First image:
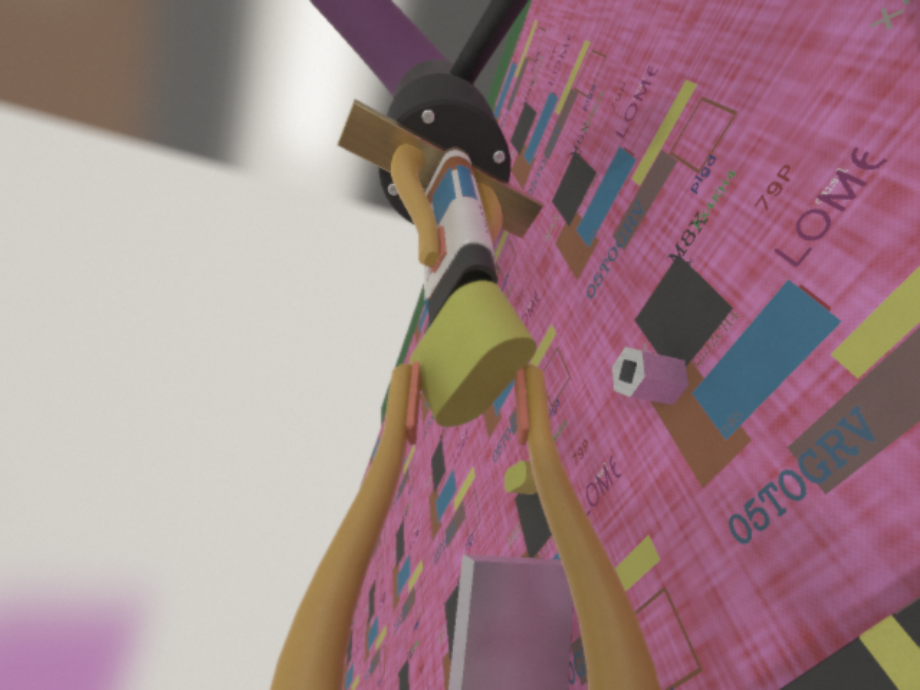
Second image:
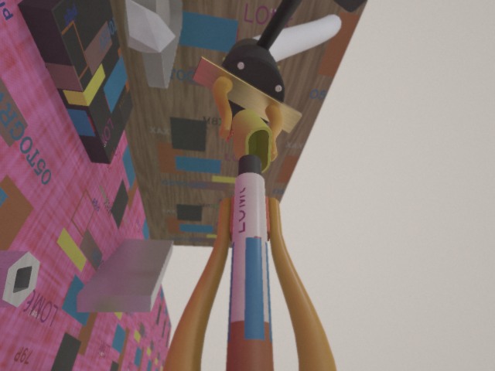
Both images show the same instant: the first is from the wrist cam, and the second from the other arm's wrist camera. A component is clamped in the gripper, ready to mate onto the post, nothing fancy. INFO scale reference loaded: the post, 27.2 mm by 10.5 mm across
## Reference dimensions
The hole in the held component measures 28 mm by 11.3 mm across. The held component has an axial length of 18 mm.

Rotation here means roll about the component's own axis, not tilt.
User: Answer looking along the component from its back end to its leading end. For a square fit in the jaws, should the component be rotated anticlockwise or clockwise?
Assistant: Anticlockwise

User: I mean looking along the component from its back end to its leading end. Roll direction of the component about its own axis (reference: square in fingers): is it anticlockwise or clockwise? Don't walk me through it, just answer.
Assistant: Clockwise

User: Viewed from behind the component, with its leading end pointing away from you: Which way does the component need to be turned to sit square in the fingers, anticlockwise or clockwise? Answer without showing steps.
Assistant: Anticlockwise
